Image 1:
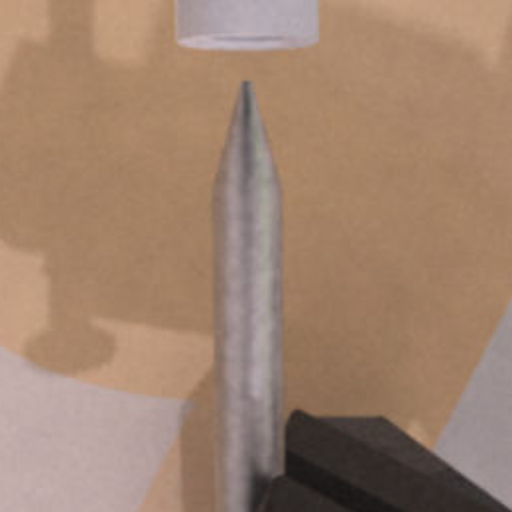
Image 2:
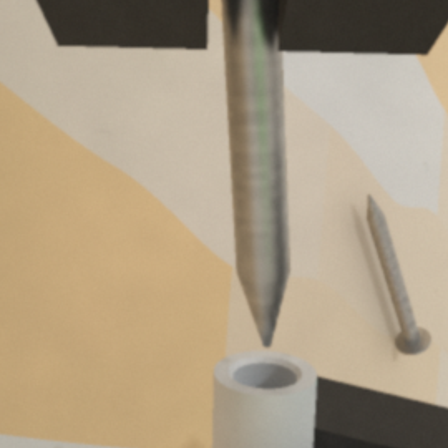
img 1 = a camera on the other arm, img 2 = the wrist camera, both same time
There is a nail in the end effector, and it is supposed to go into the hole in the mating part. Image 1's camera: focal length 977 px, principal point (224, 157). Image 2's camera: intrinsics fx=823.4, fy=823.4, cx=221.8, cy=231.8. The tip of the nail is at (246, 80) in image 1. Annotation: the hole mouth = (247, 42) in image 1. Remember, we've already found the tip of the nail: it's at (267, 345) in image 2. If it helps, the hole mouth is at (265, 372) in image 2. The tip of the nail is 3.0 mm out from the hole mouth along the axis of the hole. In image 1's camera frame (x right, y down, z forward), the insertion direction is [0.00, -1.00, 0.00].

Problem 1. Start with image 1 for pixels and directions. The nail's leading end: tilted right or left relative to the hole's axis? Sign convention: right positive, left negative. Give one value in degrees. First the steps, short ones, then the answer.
Leading end at (246, 80)
30 mm back along its center line: (249, 453)
If it were straight, that would be at (246, 464)
The difference has a component of 3.4 px right
At about 12.59 px/mm, that's 3.4 / 12.59 = 0.3 mm
Its back end leans asin(0.3 / 30) = 1° that way, so its leading end points left
Answer: -1
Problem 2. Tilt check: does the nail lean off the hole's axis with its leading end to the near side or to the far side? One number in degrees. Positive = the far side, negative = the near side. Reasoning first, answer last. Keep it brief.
If it were straight, the nail would be seen about 85° from end-on
It's seen about 90° from end-on
Its back end leans 90 - 85 = 5° to the far side, so its leading end points to the near side
Answer: -5
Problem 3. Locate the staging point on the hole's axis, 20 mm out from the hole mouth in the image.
(247, 298)
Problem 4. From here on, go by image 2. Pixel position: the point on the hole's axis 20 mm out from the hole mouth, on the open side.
(272, 189)
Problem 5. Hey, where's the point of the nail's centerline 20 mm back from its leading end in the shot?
(258, 160)
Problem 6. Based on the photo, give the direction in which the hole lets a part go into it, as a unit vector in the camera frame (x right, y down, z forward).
[-0.02, 0.96, 0.27]
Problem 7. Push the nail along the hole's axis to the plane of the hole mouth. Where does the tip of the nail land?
(265, 371)
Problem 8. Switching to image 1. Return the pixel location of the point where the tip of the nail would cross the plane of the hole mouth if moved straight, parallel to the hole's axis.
(246, 42)
